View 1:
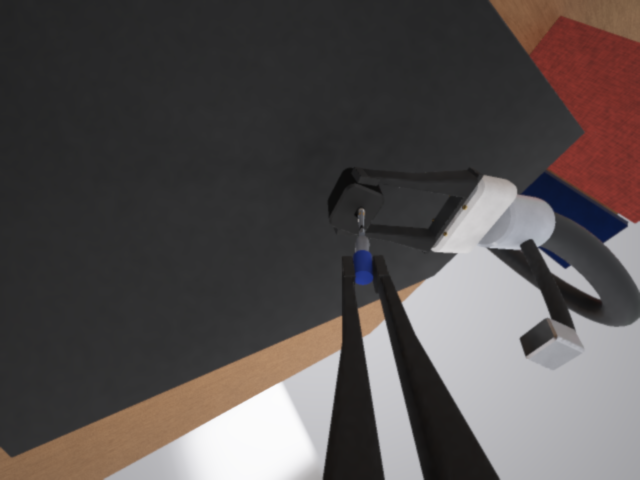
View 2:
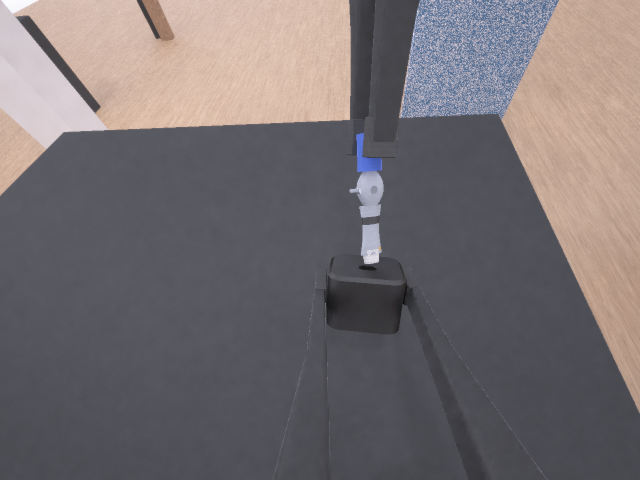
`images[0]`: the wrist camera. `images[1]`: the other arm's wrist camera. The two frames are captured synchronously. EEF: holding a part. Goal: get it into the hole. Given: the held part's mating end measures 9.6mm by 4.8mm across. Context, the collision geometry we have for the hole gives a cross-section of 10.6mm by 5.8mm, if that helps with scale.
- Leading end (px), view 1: (361, 212)
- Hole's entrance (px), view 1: (359, 212)
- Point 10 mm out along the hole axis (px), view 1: (360, 218)
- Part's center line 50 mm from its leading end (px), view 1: (362, 253)
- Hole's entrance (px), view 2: (367, 267)
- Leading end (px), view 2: (371, 262)
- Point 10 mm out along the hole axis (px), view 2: (369, 252)
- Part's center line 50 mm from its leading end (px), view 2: (369, 176)
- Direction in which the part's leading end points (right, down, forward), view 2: [0.07, 0.96, 0.26]
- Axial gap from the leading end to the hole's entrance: 4.0 mm
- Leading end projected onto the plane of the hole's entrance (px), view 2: (370, 268)
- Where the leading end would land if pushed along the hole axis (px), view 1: (360, 210)
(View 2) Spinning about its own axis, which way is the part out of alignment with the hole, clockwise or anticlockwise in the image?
It's out anticlockwise.
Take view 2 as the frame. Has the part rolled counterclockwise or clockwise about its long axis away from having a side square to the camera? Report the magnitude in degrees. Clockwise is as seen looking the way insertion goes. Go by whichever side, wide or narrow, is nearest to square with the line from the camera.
Can't tell exactly from this view: somewhere between 23 degrees counterclockwise and 52 degrees counterclockwise. A closer look or another angle would help.
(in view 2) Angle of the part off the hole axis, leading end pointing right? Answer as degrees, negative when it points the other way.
6
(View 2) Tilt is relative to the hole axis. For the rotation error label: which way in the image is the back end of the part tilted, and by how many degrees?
Left, 6°
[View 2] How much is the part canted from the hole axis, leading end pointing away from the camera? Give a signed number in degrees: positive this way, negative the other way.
-4
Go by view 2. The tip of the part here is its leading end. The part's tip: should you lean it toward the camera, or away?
away
